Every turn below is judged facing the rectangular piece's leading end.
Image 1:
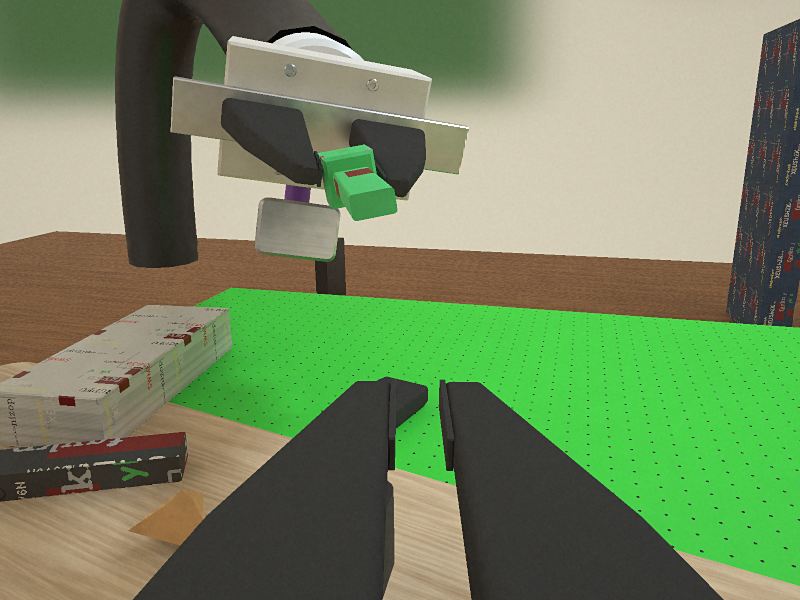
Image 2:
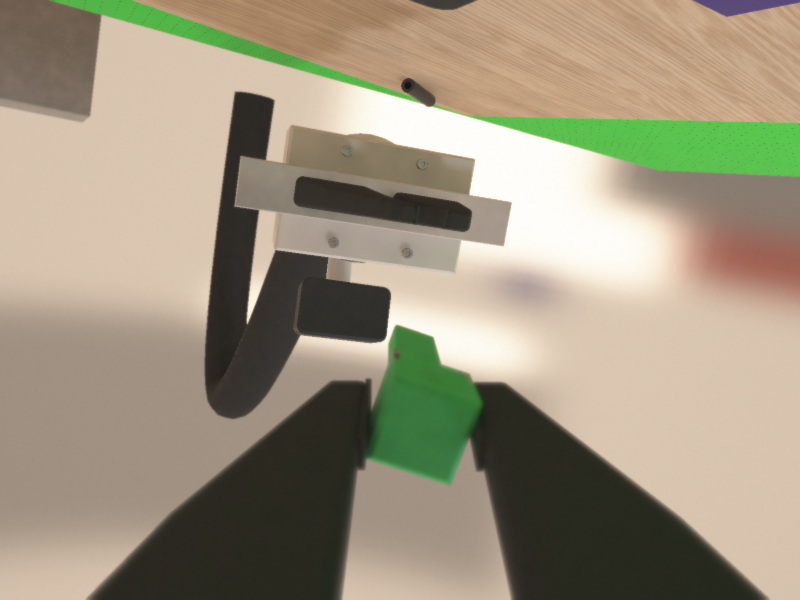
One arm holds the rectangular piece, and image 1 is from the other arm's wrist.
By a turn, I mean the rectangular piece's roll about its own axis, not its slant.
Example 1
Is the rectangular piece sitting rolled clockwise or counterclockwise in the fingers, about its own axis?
Counterclockwise
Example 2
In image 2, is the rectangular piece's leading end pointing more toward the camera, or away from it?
Away
